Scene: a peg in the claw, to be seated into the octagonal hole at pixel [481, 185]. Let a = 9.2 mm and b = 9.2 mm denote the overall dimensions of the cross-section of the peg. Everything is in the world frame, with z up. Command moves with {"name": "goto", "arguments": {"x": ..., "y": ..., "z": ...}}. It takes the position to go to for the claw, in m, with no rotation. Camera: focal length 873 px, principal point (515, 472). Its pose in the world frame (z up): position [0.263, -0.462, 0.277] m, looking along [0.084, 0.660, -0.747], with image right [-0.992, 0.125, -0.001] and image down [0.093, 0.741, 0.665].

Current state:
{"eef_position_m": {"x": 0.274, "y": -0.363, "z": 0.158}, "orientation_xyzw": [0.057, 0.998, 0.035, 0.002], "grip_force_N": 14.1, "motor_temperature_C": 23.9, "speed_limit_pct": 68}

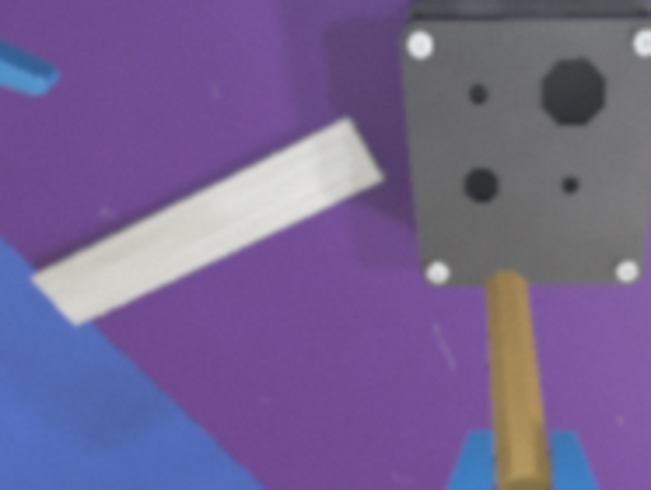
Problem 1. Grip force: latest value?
14.1 N
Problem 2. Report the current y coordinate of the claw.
-0.363
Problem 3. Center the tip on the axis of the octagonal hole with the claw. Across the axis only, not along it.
{"name": "goto", "arguments": {"x": 0.283, "y": -0.355, "z": 0.158}}
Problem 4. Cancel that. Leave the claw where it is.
{"name": "goto", "arguments": {"x": 0.274, "y": -0.363, "z": 0.158}}
